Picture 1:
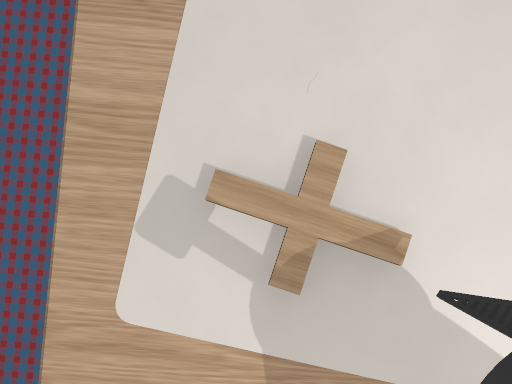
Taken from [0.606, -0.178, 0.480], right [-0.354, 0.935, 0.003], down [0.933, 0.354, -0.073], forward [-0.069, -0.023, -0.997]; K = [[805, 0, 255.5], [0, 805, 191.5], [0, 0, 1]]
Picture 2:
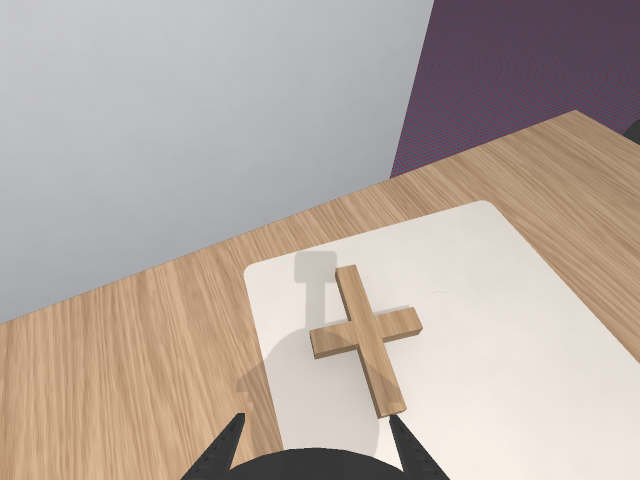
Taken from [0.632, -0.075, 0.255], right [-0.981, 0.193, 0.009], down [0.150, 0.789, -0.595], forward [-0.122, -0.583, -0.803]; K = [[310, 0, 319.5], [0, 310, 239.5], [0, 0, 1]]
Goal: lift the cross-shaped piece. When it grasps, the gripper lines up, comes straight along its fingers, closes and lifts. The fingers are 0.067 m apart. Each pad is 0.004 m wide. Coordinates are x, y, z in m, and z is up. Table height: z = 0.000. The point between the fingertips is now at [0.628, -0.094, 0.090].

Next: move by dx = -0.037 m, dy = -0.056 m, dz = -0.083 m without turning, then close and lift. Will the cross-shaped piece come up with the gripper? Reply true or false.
true

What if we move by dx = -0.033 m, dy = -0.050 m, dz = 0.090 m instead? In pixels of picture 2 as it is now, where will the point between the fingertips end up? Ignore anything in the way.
[384, 194]

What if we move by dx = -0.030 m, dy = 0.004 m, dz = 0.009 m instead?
[385, 410]
